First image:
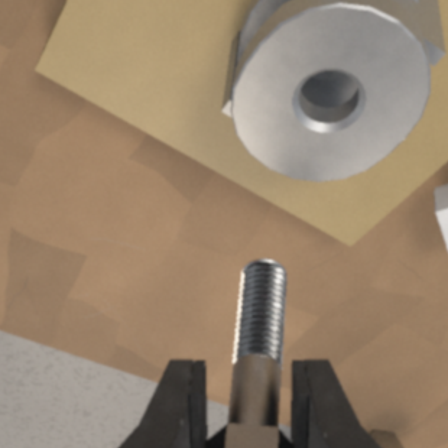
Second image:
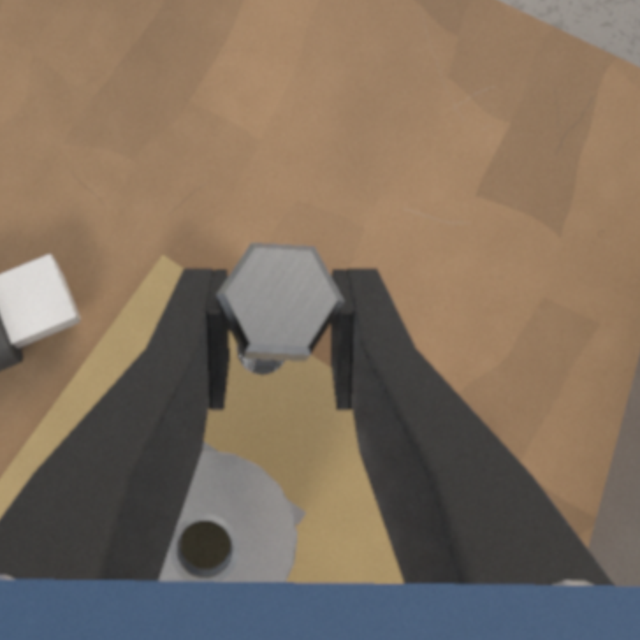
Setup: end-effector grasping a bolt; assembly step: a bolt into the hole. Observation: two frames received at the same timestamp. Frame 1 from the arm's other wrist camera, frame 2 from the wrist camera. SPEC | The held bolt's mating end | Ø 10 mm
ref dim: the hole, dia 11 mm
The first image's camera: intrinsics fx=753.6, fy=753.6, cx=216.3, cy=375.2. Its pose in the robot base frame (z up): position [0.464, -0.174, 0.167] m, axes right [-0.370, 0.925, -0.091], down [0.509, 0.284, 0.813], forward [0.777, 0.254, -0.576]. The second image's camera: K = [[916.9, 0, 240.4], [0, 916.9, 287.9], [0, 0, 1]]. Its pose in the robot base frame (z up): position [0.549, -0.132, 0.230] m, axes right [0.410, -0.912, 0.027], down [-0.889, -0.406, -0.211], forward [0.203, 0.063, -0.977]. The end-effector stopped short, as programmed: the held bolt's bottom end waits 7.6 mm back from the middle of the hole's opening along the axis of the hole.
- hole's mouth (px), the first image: (328, 101)
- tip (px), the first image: (264, 273)
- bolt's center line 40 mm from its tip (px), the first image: (252, 430)
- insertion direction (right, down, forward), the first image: [0.09, -0.81, 0.58]
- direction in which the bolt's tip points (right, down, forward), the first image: [0.09, -0.81, 0.58]
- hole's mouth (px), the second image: (204, 549)
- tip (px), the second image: (261, 350)
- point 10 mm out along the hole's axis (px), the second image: (203, 553)
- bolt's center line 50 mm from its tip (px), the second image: (280, 298)
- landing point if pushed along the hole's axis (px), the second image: (260, 355)
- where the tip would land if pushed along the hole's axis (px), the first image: (266, 248)

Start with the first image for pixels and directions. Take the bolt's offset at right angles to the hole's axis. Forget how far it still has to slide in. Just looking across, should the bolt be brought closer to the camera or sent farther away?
closer

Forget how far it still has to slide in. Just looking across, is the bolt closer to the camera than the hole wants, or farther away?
farther away

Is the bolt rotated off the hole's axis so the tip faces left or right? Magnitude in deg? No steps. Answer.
0 deg

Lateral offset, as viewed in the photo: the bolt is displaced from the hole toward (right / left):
Left

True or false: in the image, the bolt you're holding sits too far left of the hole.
True

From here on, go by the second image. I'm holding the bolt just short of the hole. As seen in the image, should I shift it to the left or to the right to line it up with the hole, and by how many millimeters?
To the left, 10.9 mm

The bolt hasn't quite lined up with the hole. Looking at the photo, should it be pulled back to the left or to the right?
It should be pulled back to the left.
